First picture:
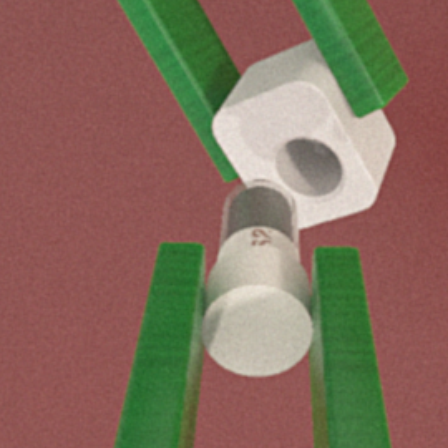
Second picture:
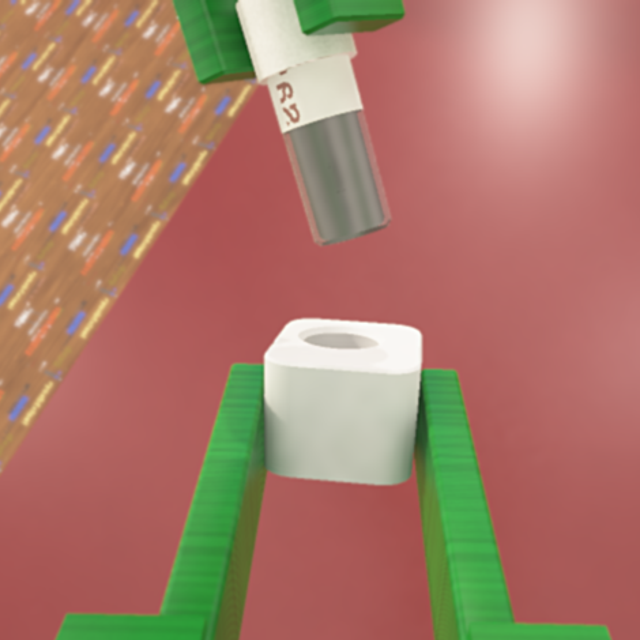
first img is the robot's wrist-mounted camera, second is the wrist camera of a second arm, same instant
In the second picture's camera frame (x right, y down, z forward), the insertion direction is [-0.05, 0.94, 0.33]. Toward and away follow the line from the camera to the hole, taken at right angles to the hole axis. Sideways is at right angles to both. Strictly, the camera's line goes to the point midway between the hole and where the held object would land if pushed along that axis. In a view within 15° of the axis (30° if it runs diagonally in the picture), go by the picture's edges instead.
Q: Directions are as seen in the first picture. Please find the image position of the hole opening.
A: (307, 170)

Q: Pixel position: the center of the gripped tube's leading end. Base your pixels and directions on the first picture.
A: (260, 210)

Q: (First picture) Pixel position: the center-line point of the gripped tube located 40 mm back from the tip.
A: (257, 311)

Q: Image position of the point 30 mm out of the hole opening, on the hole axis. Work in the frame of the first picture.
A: (271, 244)

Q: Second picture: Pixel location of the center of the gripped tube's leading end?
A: (354, 235)

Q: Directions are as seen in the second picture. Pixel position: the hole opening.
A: (341, 337)

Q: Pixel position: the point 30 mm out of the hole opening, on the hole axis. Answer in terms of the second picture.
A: (348, 199)

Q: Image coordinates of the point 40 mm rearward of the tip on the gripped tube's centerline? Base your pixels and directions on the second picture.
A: (296, 29)

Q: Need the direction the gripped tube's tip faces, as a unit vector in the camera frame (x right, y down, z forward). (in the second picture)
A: [0.27, 0.92, 0.28]

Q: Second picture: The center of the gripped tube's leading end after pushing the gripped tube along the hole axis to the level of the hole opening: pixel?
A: (348, 344)

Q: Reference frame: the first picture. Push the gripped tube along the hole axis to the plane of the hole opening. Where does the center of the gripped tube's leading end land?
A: (289, 155)

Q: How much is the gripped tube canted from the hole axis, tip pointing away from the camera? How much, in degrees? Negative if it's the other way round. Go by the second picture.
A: -2.3

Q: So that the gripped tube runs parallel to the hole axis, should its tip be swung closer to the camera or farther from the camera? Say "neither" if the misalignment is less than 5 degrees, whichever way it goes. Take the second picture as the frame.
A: neither

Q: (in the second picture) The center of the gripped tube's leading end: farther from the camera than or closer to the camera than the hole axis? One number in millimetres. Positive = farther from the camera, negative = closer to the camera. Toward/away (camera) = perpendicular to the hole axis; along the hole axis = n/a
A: -5.6

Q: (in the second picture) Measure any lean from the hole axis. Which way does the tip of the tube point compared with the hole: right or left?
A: Right

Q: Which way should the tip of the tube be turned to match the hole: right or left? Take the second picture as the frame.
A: Left
